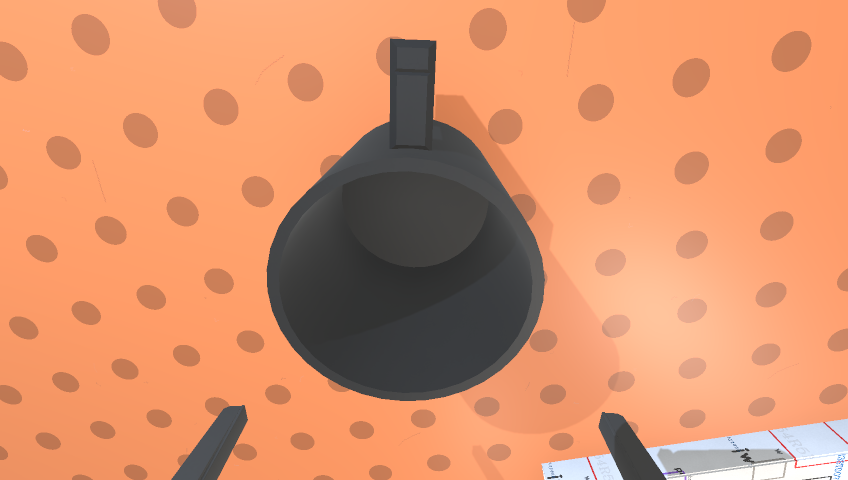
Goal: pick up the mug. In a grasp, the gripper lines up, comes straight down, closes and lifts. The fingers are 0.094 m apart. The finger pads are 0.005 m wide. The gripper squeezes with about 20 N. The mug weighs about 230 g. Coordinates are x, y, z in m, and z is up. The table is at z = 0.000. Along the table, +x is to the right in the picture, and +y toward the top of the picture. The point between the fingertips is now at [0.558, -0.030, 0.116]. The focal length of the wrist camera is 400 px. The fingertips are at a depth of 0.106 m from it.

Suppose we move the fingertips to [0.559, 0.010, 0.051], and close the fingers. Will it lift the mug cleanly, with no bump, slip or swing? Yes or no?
Yes

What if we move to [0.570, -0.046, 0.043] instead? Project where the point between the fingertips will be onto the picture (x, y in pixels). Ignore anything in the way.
[452, 313]

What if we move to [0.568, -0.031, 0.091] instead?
[454, 358]
